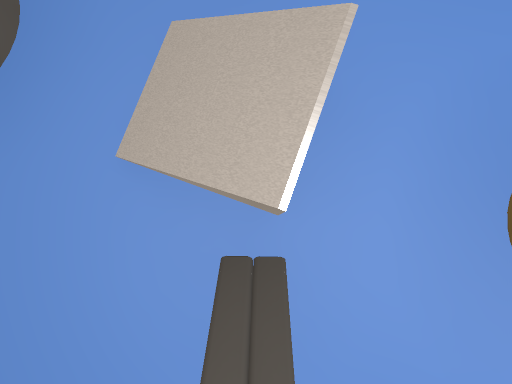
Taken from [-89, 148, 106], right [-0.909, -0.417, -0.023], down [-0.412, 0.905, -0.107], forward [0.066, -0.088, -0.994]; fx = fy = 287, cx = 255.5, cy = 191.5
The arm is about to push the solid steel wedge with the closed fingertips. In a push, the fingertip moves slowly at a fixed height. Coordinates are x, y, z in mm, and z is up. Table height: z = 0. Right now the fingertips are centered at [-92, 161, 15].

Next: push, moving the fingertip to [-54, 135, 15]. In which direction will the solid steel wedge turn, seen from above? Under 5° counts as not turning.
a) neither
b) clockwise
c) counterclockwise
b

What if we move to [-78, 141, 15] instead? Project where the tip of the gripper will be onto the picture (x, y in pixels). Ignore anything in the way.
[240, 189]

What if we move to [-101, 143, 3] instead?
[298, 223]

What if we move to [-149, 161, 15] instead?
[428, 346]
